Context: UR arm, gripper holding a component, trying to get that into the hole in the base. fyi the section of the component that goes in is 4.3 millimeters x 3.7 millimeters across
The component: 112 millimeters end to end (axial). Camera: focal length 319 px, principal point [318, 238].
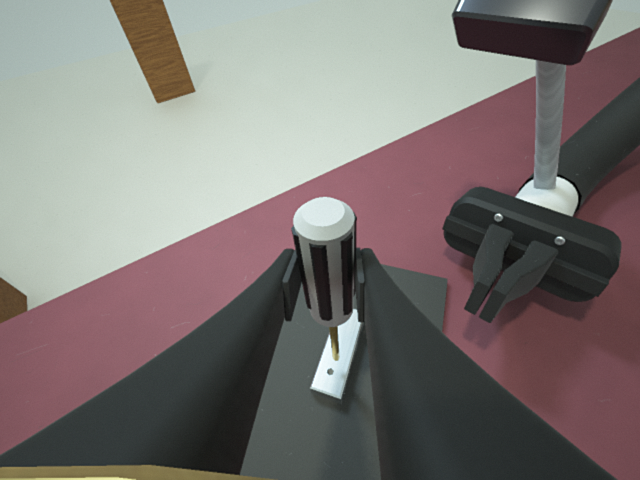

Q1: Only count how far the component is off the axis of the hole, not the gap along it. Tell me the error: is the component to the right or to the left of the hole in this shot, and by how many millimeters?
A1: To the right, 4 millimeters

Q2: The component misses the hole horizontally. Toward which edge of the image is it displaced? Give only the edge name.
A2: right

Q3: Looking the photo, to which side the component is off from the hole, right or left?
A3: Right

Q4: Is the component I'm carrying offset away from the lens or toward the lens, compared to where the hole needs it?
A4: It's offset away from the lens.

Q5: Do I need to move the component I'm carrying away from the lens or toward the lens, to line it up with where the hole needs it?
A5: I need to move it toward the lens.
